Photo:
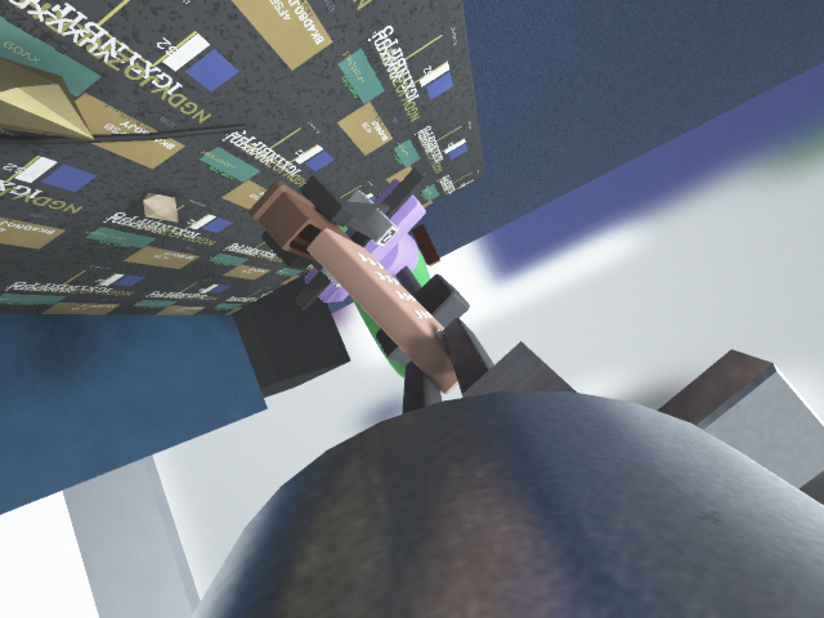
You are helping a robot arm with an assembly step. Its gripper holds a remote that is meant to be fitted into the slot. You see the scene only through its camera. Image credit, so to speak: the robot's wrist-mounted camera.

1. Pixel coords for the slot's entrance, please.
(324, 247)
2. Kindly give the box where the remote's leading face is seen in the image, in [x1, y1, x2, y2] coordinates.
[306, 228, 362, 263]
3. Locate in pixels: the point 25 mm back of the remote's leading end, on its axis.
(372, 283)
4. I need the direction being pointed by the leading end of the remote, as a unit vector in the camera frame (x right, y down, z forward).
[-0.69, -0.70, 0.18]
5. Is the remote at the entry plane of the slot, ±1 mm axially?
no
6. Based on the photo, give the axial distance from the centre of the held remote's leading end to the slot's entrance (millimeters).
5
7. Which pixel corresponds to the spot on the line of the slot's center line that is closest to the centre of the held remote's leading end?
(330, 253)
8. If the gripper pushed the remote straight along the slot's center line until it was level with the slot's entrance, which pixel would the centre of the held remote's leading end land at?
(332, 241)
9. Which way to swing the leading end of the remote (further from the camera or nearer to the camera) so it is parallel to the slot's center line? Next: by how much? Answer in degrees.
1° further
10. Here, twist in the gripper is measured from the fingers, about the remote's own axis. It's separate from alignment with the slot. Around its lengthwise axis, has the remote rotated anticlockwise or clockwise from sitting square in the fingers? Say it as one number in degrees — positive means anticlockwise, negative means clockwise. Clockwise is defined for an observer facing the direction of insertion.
1
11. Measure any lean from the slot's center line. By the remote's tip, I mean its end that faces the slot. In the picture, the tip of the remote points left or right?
left
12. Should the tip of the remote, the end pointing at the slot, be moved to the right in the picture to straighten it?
Yes
